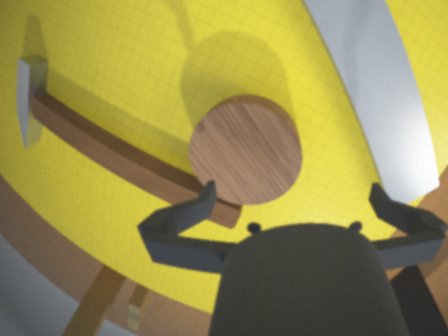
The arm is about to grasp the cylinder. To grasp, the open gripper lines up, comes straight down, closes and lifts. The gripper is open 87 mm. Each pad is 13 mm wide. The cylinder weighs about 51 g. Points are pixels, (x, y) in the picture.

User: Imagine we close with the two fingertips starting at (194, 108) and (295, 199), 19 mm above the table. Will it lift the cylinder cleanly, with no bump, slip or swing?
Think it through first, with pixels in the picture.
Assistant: Way in: clear.
The fingers overlap it by 3 mm from their tips.
Width at the pads: 69 mm
Once gripped, the pads press on it head-on.
Weight: about 51 g
Center of mass: (246, 151), 1 mm horizontally from the middle of where it's gripped
The pads can hold that.
Answer: Yes.
